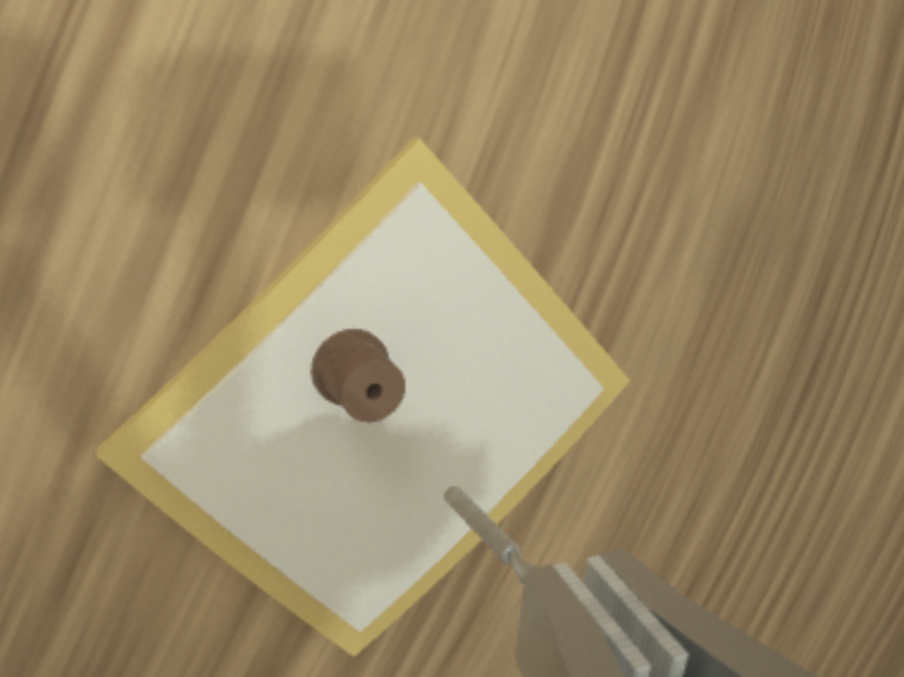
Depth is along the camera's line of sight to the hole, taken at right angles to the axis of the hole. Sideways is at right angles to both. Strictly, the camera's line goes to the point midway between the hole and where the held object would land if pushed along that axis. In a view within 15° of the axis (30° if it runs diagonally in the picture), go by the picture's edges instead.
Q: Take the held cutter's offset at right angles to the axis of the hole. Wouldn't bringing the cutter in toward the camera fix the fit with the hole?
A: Yes
